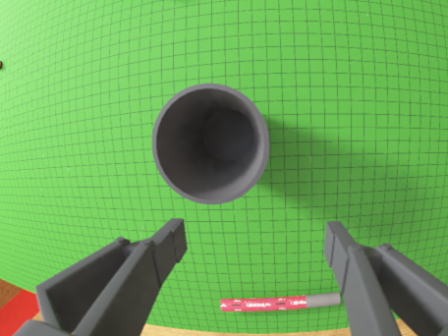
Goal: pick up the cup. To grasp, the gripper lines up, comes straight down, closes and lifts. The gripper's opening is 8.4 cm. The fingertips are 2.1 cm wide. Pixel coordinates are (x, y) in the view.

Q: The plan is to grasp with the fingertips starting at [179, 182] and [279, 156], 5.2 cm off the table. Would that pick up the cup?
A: Yes
